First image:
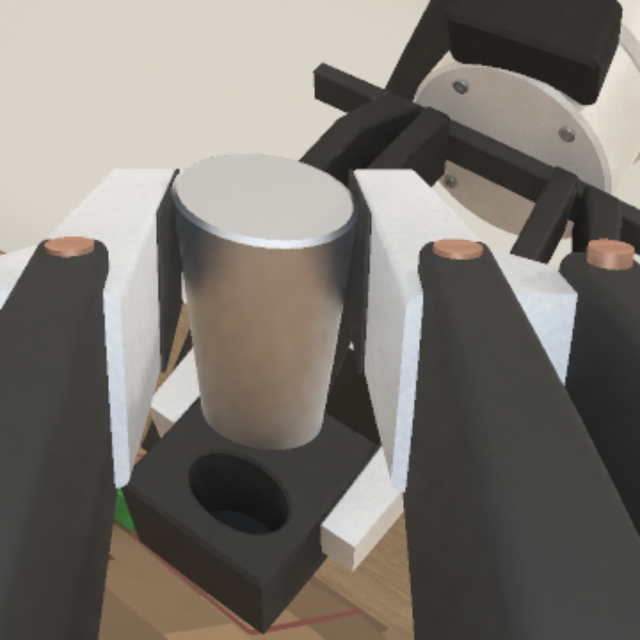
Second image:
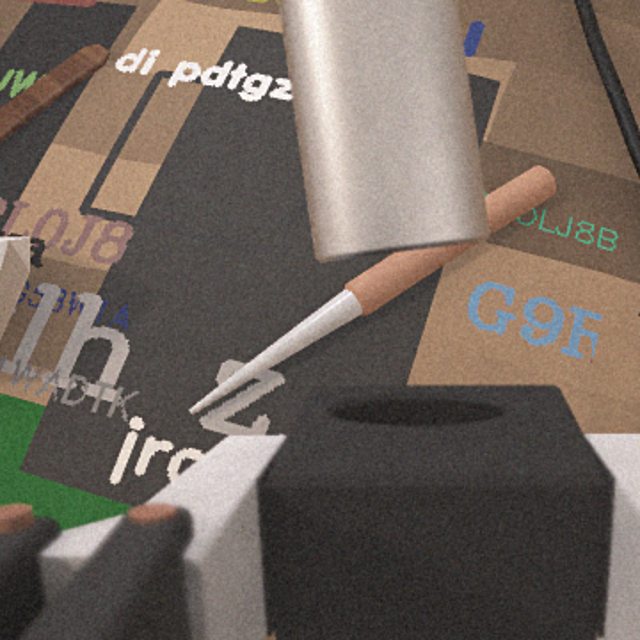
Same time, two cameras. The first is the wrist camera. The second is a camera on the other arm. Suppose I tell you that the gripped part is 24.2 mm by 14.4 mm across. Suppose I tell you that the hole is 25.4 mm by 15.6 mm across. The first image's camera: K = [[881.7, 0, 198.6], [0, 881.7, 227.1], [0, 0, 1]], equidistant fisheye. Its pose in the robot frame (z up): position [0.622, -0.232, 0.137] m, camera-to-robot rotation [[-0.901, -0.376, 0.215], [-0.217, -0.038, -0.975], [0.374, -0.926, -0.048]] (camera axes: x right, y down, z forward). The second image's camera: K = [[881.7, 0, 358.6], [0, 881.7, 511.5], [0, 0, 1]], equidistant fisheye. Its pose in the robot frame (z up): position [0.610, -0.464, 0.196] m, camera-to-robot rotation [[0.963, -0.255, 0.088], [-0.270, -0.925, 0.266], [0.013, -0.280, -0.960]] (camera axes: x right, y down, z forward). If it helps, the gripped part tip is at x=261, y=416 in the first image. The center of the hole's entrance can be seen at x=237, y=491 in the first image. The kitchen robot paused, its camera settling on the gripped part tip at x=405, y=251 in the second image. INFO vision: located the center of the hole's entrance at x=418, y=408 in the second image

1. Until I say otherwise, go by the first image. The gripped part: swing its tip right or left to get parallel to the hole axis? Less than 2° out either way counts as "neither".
neither
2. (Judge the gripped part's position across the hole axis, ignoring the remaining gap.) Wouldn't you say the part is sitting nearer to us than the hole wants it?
No
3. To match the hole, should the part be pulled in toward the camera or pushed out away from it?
Pulled in
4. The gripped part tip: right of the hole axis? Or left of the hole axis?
Right
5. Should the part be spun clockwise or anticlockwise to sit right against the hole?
clockwise
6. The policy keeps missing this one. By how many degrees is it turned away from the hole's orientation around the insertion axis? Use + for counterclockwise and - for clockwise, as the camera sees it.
26°
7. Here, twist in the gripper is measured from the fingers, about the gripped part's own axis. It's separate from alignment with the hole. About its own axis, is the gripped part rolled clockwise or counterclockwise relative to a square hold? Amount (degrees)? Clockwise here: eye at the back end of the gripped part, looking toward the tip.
Clockwise, 12°
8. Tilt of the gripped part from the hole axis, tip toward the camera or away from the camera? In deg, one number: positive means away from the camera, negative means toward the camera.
8
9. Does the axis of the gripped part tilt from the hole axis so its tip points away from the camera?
Yes
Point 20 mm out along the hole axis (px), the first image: x=233, y=448
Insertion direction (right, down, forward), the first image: [0.08, 0.68, 0.73]
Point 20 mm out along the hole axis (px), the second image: x=416, y=271
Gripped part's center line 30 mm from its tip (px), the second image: x=374, y=30
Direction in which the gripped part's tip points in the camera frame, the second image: [0.14, 0.95, 0.29]
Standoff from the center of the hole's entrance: 24 mm
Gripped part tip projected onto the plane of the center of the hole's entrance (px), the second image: x=409, y=423
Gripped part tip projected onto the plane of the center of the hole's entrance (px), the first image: x=263, y=469
